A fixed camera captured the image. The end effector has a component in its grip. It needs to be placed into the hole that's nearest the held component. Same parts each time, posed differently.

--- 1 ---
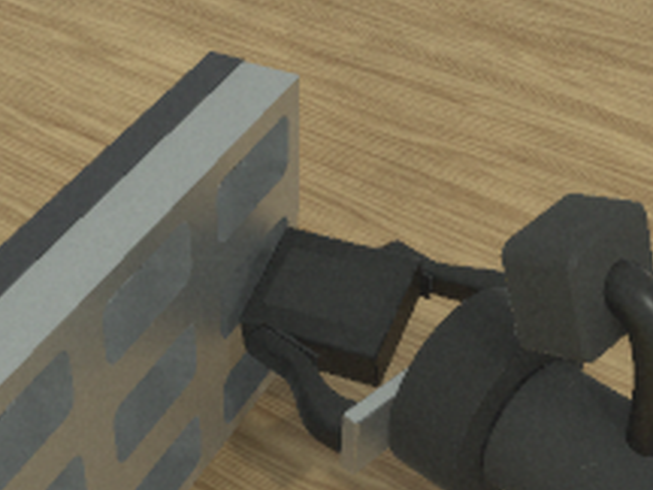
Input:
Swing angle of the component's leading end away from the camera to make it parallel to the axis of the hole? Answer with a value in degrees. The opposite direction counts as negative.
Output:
3
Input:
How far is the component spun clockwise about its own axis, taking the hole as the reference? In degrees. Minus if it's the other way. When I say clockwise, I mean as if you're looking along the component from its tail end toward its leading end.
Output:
-14
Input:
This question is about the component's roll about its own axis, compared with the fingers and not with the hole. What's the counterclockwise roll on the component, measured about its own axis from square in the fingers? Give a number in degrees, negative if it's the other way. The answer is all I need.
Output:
15
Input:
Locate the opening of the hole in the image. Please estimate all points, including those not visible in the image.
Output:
(255, 276)

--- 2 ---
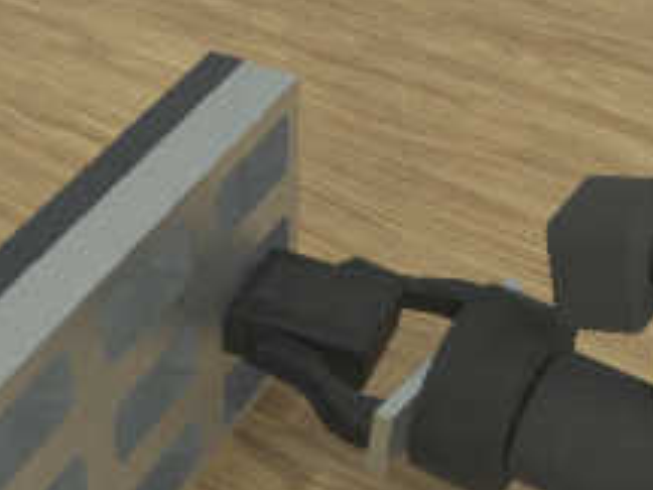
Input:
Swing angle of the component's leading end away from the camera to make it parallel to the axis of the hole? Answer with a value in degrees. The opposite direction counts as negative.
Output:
8
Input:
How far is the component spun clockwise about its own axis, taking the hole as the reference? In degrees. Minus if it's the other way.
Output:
7
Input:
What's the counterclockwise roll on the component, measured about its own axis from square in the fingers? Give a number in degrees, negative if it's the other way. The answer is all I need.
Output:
0
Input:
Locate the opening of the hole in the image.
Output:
(255, 276)

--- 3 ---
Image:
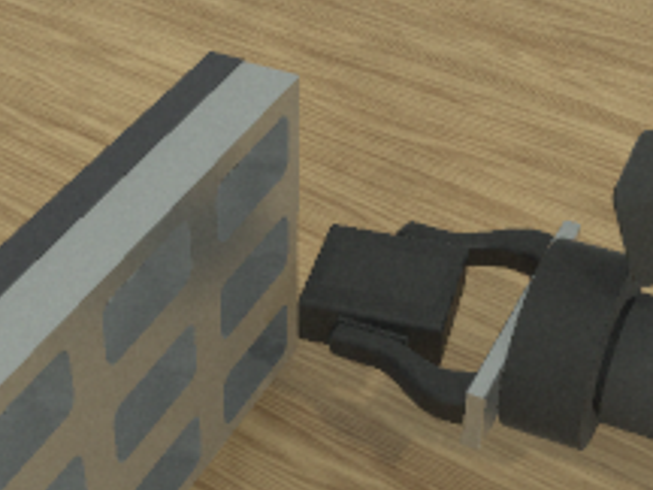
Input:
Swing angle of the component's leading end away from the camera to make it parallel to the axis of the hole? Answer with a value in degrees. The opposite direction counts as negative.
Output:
9
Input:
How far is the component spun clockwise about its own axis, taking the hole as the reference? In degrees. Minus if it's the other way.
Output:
-2
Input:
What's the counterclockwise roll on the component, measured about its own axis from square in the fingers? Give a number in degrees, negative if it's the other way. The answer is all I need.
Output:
0
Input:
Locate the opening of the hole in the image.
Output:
(255, 276)

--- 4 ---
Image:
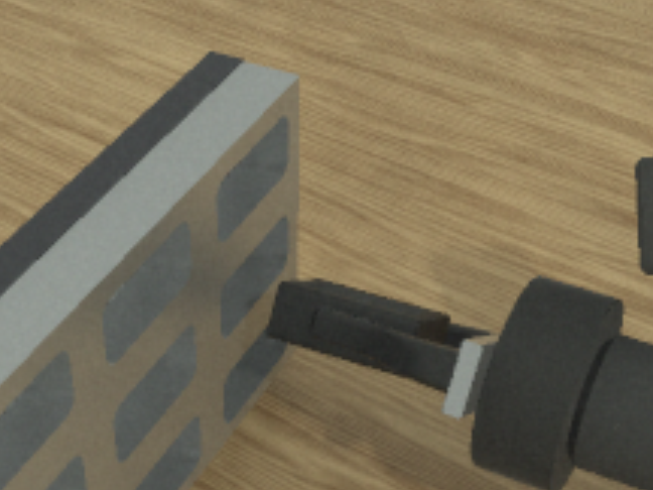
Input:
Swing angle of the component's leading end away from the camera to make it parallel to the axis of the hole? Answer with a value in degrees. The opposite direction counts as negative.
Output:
2
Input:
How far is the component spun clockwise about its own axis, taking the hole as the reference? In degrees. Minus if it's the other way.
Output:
35
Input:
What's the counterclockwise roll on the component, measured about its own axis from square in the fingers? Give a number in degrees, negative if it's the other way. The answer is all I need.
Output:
0
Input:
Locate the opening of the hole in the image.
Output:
(255, 276)

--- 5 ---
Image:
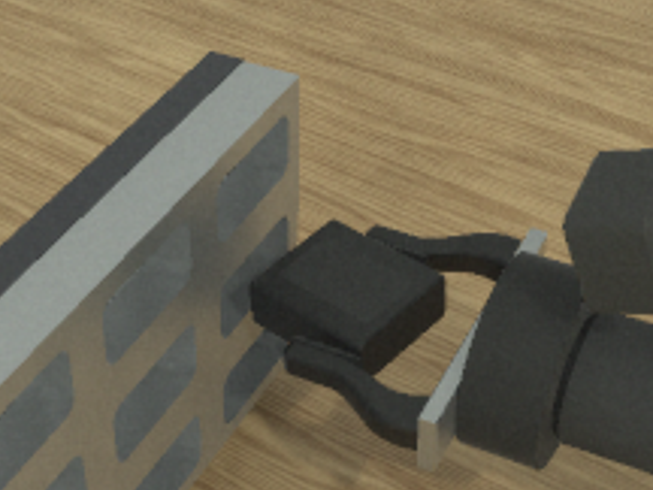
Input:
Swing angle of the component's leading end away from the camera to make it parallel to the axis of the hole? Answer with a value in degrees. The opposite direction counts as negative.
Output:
-12
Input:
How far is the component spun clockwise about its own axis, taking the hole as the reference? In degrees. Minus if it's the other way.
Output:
-5
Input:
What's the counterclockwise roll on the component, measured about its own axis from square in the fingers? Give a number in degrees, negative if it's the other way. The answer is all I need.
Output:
0
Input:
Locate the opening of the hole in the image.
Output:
(255, 276)

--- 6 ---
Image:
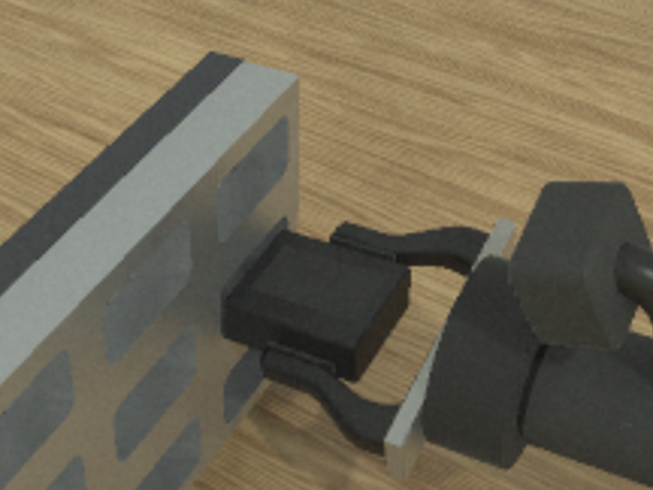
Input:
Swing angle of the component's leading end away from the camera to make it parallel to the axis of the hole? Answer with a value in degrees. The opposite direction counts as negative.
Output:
0
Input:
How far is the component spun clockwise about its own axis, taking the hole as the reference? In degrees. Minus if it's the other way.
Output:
-3
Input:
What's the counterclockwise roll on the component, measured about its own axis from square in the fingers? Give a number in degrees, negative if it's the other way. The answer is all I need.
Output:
-13
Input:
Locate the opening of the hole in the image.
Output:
(255, 276)

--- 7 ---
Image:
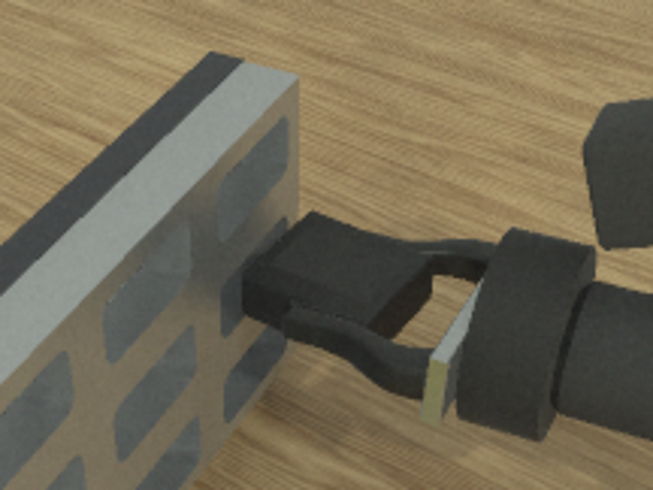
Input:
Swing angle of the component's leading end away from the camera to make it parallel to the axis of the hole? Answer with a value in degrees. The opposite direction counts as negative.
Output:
-5
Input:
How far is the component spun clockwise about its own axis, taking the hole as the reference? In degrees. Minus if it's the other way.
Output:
-1
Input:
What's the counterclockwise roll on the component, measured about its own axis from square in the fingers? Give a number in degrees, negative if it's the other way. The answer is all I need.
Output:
11
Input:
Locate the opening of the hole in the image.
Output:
(255, 276)
